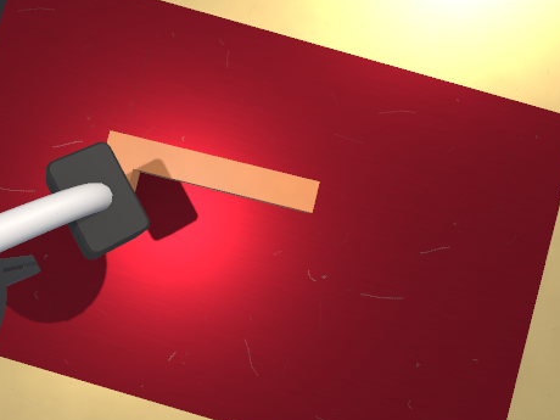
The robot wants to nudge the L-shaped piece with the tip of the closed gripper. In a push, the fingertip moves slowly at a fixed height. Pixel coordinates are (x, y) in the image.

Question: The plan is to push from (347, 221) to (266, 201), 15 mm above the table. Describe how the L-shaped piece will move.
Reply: It slides along with almost no turn.
